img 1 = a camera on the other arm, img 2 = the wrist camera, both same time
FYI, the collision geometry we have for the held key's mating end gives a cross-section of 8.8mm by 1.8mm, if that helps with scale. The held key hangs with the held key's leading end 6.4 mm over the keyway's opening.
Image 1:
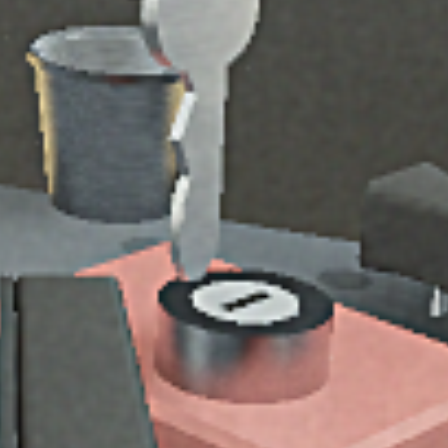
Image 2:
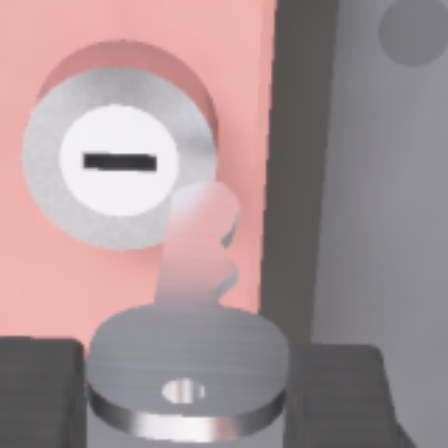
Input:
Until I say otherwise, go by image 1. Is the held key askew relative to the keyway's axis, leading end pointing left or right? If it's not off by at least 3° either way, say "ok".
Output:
ok
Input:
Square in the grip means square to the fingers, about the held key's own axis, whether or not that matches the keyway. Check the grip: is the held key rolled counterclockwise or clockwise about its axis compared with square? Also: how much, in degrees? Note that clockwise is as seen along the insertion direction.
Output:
counterclockwise, 0.2°
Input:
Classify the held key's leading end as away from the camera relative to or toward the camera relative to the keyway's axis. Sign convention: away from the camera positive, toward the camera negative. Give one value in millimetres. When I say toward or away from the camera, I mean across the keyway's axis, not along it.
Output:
-8.8
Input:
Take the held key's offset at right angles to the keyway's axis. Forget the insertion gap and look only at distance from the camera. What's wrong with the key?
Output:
Too close to the camera.
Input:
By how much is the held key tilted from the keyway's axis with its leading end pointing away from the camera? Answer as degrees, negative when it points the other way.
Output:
-3.4
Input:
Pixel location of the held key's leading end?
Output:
(190, 278)
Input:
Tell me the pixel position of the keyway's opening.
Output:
(245, 301)
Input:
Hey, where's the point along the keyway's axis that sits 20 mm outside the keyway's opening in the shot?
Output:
(255, 164)
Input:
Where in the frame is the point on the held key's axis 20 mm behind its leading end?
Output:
(196, 133)
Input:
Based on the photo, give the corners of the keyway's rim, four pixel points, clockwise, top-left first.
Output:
(217, 307), (260, 291), (273, 295), (229, 312)
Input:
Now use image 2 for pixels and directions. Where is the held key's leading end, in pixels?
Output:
(211, 188)
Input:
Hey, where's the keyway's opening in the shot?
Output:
(119, 162)
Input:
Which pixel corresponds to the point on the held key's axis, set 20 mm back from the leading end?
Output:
(200, 272)
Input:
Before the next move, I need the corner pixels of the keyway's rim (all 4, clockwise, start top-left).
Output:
(81, 152), (156, 154), (156, 172), (82, 169)
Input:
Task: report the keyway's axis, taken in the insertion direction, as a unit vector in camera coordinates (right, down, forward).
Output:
[0.03, -0.56, 0.83]
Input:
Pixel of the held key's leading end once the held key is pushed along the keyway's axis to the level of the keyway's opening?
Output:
(212, 167)
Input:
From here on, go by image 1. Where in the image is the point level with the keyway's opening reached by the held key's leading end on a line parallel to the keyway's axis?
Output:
(187, 322)
